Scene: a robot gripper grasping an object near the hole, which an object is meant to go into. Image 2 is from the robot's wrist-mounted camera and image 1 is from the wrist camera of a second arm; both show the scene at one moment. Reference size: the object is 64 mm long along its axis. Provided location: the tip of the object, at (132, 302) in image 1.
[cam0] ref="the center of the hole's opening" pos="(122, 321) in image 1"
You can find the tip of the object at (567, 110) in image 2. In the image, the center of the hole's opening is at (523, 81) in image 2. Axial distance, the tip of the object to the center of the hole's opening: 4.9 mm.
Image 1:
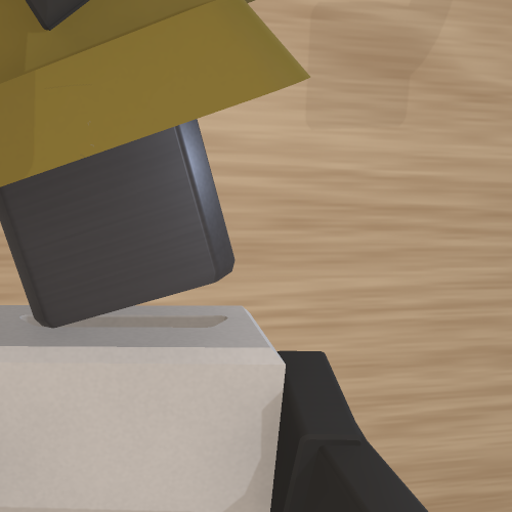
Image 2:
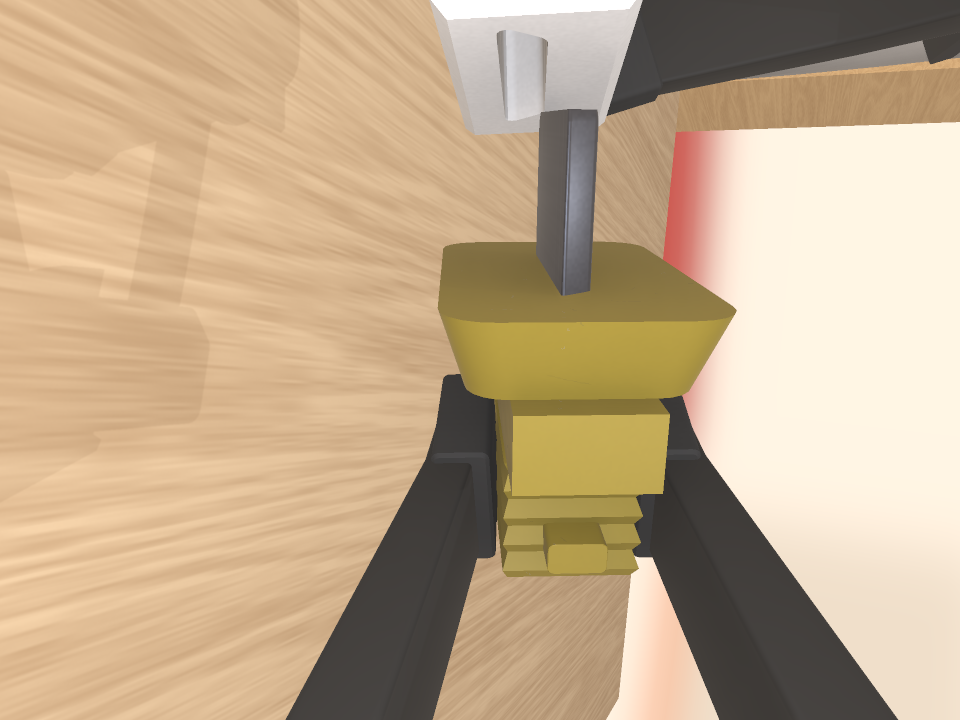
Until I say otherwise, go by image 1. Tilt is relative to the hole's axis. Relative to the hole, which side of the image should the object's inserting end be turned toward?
Left
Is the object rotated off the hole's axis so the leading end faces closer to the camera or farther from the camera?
Closer
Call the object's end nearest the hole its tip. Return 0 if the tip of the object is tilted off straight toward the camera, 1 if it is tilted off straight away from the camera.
0
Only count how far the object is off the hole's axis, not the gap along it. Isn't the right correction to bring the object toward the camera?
No
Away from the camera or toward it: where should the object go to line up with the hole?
Away from it
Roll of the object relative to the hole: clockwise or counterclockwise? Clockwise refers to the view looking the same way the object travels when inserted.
Clockwise
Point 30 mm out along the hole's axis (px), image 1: (127, 126)
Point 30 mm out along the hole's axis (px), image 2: (528, 289)
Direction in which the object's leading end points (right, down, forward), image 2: [0.00, -0.95, -0.31]
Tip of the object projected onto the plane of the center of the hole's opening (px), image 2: (566, 76)
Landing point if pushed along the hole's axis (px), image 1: (132, 333)
